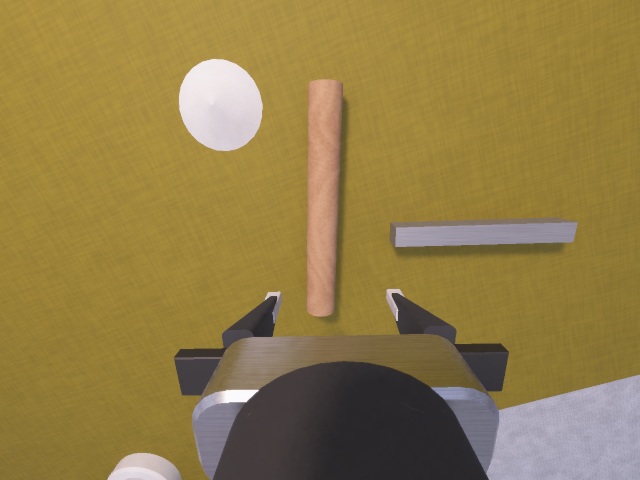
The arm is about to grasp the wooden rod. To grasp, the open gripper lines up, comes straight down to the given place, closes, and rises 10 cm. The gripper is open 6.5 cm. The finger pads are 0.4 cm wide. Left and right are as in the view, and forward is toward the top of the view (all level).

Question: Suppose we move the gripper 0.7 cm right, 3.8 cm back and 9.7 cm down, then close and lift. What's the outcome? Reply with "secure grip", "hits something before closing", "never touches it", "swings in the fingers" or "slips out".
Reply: secure grip

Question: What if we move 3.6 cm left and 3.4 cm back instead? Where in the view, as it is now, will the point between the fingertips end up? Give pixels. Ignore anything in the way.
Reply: (278, 342)

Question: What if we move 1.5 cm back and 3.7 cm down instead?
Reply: (331, 290)
